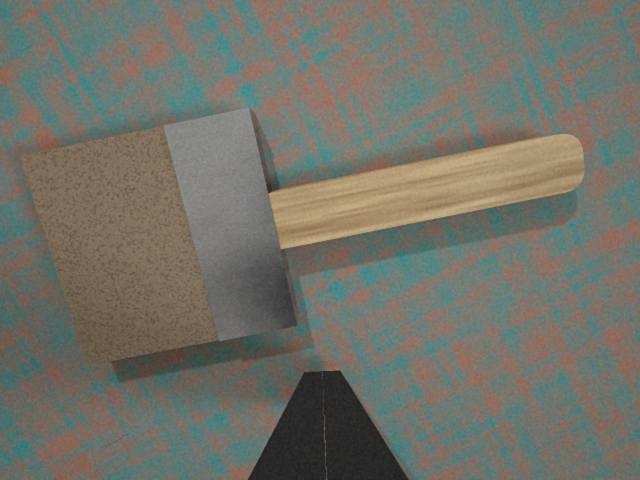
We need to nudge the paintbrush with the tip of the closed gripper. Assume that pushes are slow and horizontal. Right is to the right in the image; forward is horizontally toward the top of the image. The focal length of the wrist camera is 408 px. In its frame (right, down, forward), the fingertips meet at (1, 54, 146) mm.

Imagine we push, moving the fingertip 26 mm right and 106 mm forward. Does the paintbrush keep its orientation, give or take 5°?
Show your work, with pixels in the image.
The push goes from (323, 390) to (405, 78).
In the image, it goes mostly up.
The center of mass is at (249, 224).
The push's line passes right of the center of mass.
Pushing up, right of the center of mass, turns it counterclockwise.
Answer: No

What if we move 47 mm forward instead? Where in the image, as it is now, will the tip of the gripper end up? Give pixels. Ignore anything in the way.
(323, 262)
